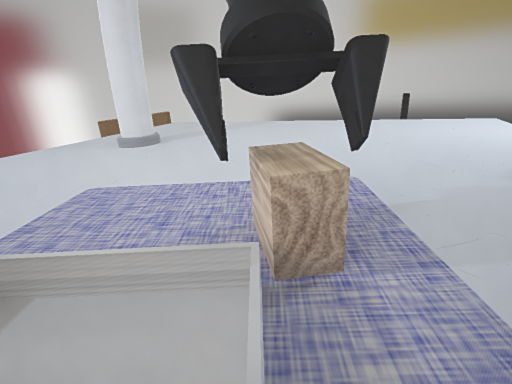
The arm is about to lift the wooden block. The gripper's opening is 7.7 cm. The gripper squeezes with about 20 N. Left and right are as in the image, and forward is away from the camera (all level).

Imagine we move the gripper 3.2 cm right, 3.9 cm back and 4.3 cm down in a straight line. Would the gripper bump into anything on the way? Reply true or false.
true
